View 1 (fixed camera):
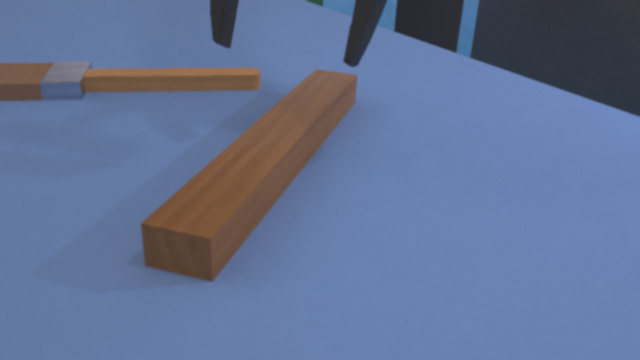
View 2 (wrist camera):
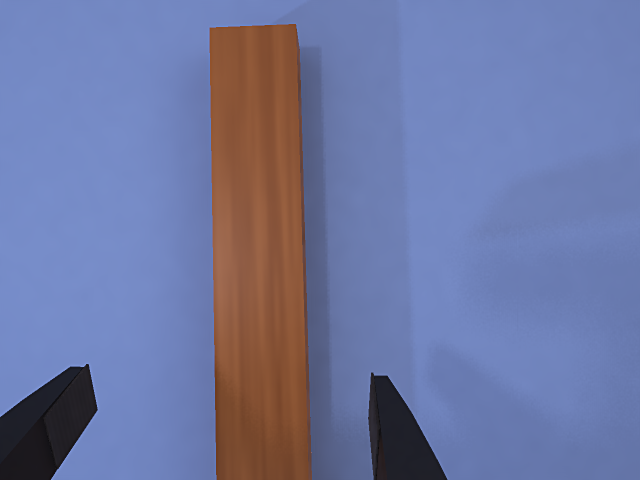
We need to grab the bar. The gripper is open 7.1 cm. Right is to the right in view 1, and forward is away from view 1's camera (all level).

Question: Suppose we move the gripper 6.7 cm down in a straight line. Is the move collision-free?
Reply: No
